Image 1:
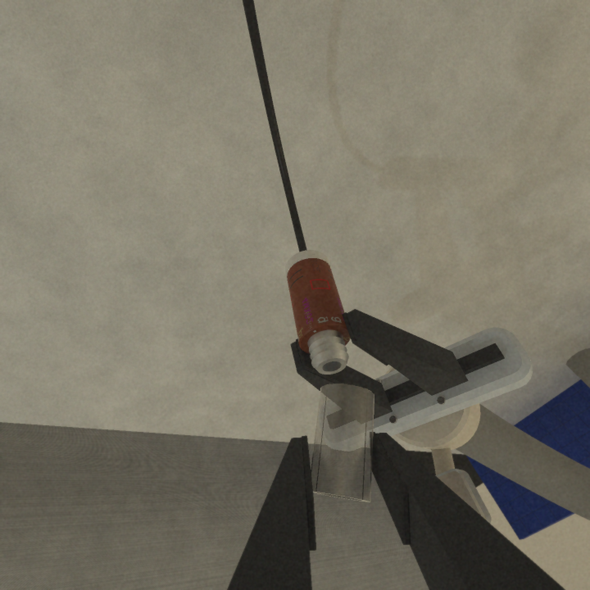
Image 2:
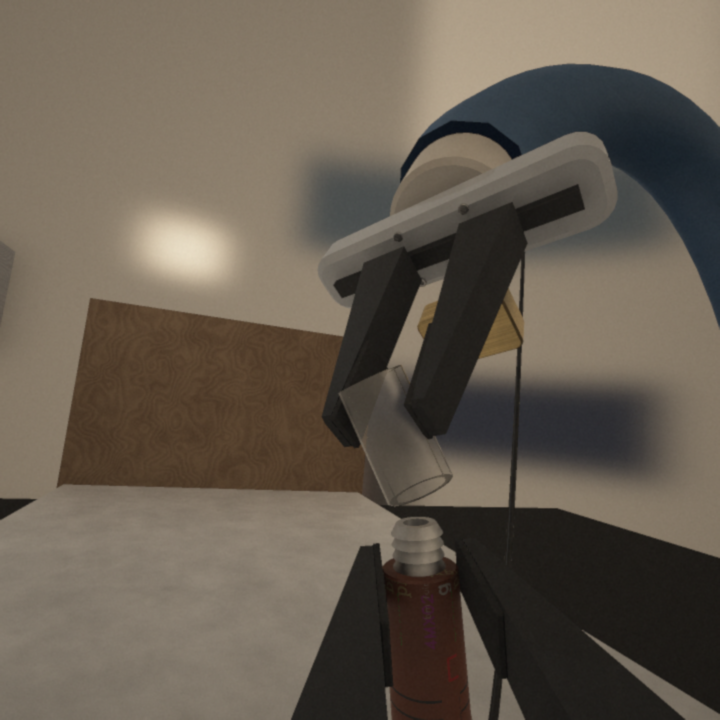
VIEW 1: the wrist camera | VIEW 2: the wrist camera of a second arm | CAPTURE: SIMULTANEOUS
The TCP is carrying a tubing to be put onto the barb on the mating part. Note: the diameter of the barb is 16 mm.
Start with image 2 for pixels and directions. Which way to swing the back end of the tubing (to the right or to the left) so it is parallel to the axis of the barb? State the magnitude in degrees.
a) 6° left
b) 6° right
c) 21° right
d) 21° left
c
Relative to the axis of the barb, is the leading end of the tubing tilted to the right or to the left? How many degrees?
Right, 21°
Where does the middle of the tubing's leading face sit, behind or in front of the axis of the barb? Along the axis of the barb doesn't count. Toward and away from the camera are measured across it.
In front
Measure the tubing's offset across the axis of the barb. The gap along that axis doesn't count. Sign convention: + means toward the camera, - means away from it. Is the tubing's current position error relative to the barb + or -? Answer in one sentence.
The error is +.
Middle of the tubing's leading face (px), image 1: [347, 392]
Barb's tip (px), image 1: [331, 366]
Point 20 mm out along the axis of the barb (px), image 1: [343, 412]
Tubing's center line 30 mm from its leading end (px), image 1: [340, 475]
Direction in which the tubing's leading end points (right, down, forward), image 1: [0.15, -0.85, 0.51]
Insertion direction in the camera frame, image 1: [-0.14, -0.73, 0.67]
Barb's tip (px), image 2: [415, 522]
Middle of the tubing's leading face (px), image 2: [420, 489]
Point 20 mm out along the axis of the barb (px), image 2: [410, 456]
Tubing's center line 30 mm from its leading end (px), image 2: [379, 398]
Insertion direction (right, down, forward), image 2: [0.07, 0.99, -0.11]
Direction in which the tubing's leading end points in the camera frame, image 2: [0.41, 0.90, -0.11]
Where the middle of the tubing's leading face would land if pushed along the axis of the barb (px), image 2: [423, 526]
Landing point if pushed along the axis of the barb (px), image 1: [340, 368]
